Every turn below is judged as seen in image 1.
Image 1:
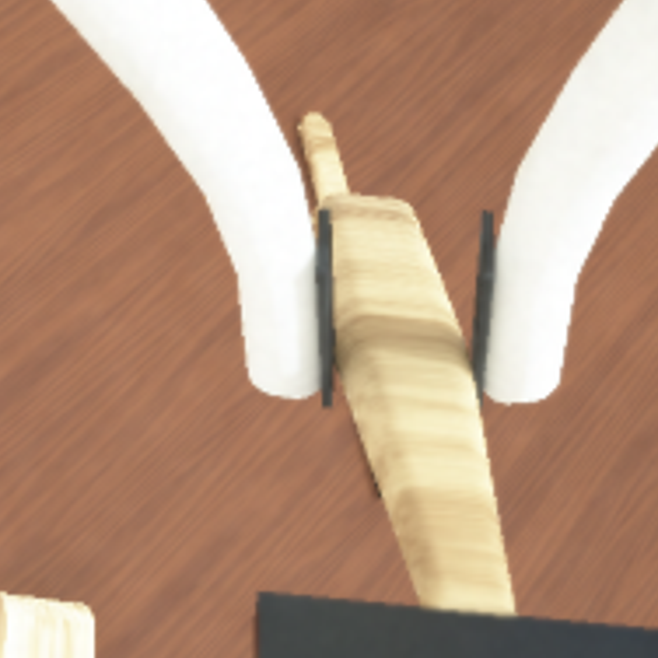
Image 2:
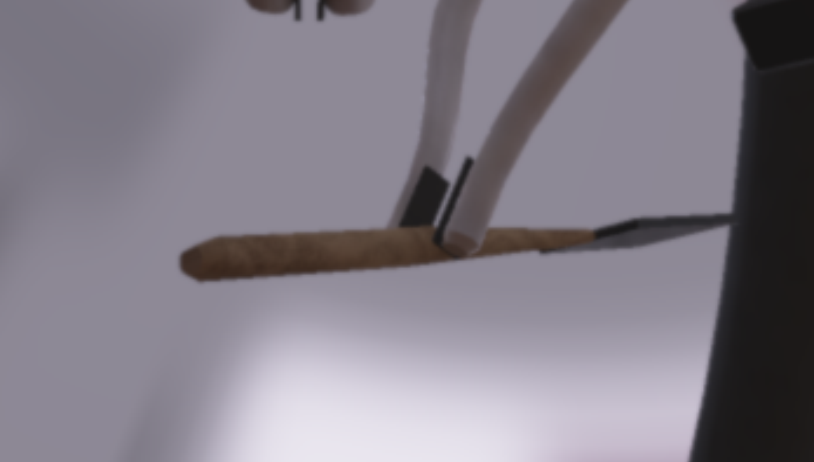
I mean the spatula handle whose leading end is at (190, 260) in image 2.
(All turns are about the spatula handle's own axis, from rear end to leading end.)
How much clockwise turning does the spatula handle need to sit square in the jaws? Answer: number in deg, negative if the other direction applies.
-7

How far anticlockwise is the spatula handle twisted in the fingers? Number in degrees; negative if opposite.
-7
